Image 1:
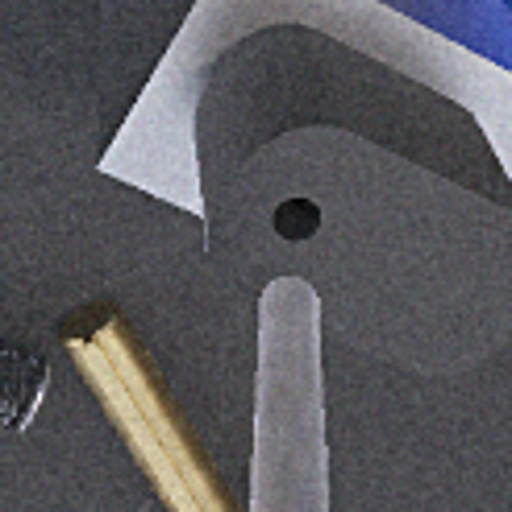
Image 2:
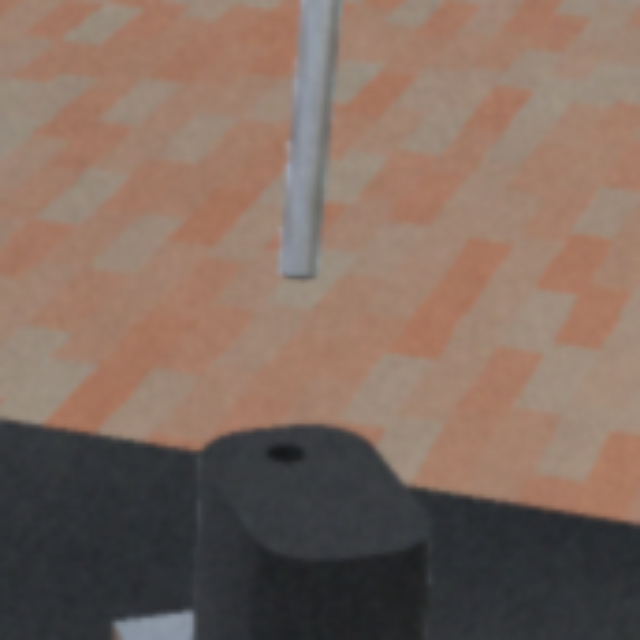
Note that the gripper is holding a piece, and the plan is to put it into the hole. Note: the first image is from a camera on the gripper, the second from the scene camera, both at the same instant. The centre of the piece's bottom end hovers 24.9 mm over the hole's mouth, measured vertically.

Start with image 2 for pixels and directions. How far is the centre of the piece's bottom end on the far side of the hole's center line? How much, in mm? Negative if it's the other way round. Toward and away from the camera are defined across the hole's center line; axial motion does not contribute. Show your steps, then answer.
Image 2: tip at x=297, y=277, hole at x=286, y=453
Image 1: tip at x=289, y=300, hole at x=297, y=219
Let g be the gap along the axis, d the offset away from image 2's camera, and s the offset to the right in image 2
s ≈ 0.3 mm
In image 2 it looks 25.1 mm out along the axis: 0.9 g + 0.43 d = 25.1
In image 1 it looks 7.7 mm out along the axis: 0.5 g - 0.76 d - 0.41 s = 7.7
Solving: g = 25.0 mm, d = 6.1 mm
So: 6.1

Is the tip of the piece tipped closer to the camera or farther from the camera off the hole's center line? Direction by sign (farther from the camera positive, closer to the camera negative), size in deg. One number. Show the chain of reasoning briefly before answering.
If it were straight, the piece would be seen about 68° from end-on
It's seen about 80° from end-on
Its rear end leans 80 - 68 = 12° farther from the camera, so its tip points closer to the camera
So: -12

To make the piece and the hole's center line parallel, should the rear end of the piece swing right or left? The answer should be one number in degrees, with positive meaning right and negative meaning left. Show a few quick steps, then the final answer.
Tip at x=297, y=277
30 mm back along its center line: x=316, y=69
If it were straight, that would be at x=308, y=78
The difference has a component of 7.6 px right
At about 7.17 px/mm, that's 7.6 / 7.17 = 1.1 mm
Its rear end leans asin(1.1 / 30) = 2° that way, so its tip points left
So: -2
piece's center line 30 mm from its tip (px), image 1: x=289, y=441
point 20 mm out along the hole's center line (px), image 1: x=318, y=311
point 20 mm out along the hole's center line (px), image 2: x=293, y=325
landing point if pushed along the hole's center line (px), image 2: x=289, y=435
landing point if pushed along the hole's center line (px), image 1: x=265, y=185
